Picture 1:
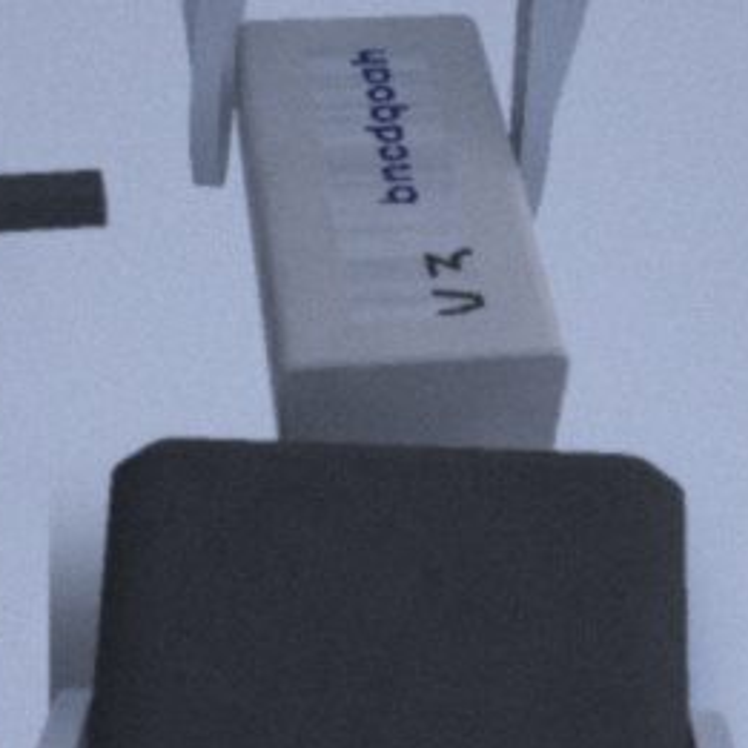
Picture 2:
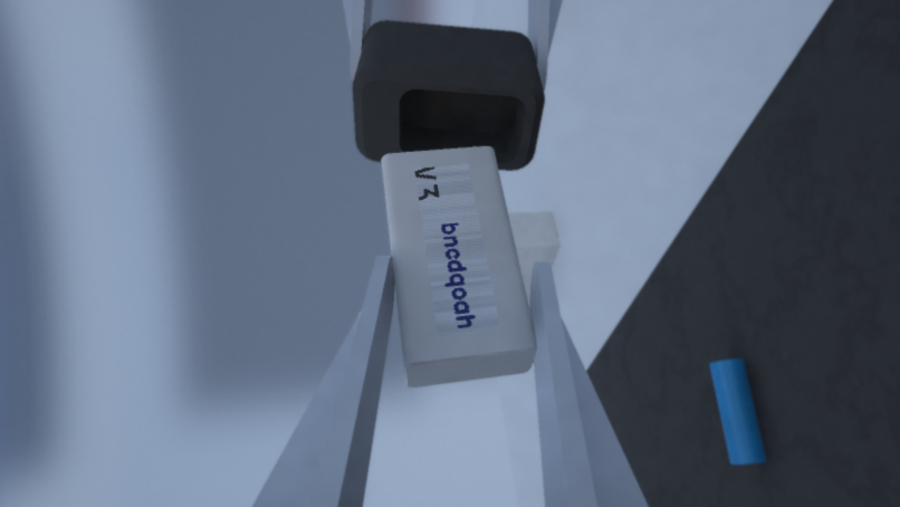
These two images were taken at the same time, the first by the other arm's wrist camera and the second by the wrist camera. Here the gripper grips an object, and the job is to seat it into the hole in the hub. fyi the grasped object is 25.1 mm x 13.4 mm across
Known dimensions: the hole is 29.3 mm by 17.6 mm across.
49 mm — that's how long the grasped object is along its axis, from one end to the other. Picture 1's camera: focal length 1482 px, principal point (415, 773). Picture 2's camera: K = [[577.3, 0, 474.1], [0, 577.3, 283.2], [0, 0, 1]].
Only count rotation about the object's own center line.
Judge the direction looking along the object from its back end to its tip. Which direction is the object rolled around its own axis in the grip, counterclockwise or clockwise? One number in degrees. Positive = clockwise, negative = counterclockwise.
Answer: 2
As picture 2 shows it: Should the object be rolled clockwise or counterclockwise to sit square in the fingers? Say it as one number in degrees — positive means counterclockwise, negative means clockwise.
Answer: 2
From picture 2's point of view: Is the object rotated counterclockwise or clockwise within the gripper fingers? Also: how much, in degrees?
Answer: 2° clockwise
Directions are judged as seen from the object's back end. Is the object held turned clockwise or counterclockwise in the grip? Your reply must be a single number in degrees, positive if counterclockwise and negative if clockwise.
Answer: -2
